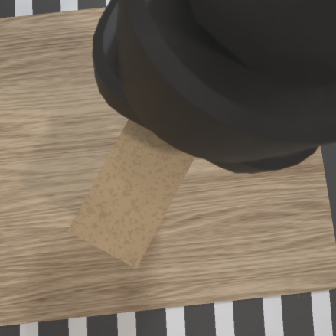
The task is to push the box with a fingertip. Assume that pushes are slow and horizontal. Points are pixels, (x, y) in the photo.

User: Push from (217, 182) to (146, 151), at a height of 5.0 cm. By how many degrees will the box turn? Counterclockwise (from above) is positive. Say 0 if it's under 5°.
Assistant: 38
